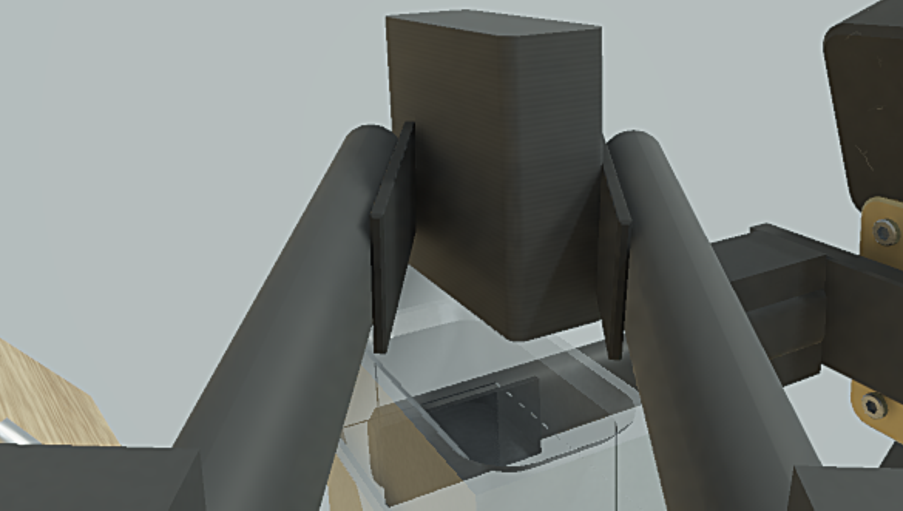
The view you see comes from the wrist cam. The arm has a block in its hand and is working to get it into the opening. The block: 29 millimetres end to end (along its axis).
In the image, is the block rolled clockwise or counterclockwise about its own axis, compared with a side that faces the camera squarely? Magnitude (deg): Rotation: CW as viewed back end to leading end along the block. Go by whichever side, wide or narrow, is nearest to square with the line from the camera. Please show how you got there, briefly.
Across its leading end, its midline runs from (446, 294) to (534, 273)
Square to the camera, that would run from (441, 285) to (541, 281)
So it's rolled about 28° counterclockwise
So: 28° counterclockwise

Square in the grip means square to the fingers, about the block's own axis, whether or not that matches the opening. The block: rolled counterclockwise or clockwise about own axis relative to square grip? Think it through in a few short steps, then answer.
Across its leading end, its midline runs from (446, 294) to (534, 273)
Square in the fingers, that would run from (441, 284) to (541, 282)
So it's rolled about 29° counterclockwise
So: counterclockwise

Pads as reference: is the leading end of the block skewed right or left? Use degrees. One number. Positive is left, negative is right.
-3

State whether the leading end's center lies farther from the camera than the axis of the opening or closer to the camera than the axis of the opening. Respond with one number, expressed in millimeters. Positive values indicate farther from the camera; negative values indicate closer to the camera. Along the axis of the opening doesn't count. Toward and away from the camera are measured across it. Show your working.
Leading end at (491, 283), opening at (483, 368)
Gap along the axis ≈ 11.8 mm
Pushed straight in, it lands at (494, 380)
Its miss has a component of 12.6 px closer to the camera
Scale that way ≈ 4.18 px/mm
Offset = 12.6 / 4.18 = 3.0 mm
So: -3.0

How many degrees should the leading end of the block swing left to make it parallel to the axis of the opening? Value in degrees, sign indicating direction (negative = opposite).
0
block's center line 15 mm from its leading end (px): (486, 151)
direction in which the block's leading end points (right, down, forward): [0.03, 0.97, 0.23]
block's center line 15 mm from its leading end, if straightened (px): (486, 151)
